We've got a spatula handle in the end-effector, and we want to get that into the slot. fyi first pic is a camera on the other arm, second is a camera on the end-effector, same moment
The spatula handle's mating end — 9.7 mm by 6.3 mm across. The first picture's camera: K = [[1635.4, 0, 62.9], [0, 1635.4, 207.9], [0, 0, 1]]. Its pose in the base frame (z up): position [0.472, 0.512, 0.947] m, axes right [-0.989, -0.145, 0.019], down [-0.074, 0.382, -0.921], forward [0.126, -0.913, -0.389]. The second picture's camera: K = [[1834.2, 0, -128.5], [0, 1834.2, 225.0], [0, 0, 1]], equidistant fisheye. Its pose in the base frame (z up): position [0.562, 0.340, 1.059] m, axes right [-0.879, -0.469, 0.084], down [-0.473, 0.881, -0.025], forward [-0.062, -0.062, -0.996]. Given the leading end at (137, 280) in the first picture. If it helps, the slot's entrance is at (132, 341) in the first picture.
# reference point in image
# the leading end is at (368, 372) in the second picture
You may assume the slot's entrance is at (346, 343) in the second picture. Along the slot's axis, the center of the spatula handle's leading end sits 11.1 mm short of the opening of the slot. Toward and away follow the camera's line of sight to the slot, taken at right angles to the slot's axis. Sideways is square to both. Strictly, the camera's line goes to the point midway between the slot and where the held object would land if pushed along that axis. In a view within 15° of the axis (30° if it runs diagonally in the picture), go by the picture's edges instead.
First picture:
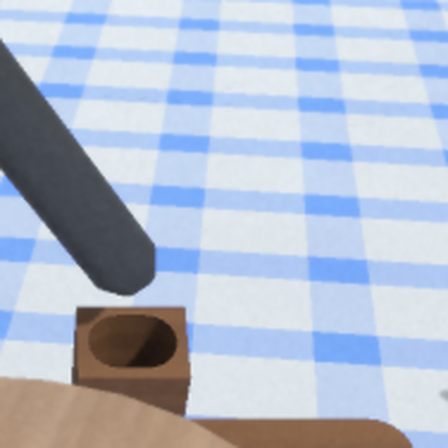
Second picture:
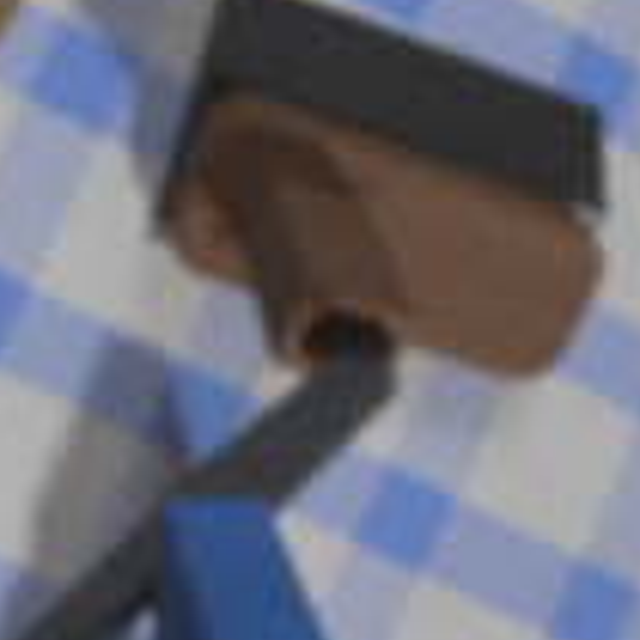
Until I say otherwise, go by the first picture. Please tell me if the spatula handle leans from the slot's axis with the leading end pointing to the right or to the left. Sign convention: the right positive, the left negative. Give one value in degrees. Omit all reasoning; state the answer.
+30
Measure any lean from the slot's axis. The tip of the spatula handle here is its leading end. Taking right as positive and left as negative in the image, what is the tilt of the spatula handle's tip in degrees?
30°
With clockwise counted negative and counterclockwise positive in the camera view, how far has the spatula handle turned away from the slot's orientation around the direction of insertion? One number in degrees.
+21°
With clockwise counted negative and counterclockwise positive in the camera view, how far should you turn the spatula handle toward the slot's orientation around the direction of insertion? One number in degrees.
-21°
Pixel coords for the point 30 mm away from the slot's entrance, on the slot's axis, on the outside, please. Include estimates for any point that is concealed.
(148, 200)
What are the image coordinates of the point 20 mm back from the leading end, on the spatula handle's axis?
(67, 191)
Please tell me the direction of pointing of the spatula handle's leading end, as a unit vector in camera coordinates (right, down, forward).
[0.47, 0.59, 0.66]
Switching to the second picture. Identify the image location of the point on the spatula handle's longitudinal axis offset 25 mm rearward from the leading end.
(304, 430)
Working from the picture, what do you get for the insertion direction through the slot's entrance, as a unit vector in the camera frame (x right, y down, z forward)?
[0.06, -0.41, 0.91]
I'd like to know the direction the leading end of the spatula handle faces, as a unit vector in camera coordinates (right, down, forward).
[0.51, -0.17, 0.84]
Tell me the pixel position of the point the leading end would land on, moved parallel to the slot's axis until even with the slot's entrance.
(352, 329)
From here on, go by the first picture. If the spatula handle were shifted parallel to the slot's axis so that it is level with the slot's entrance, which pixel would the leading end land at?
(131, 329)
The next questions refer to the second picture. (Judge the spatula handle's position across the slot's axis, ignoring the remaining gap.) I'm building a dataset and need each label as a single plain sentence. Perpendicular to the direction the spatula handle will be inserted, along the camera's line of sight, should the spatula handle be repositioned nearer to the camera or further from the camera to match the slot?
It should be repositioned further from the camera.
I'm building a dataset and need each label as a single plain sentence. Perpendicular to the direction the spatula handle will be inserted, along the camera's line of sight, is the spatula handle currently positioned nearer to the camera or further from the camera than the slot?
It is positioned nearer to the camera.
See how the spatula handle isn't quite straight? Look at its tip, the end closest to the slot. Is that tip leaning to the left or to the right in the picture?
Right
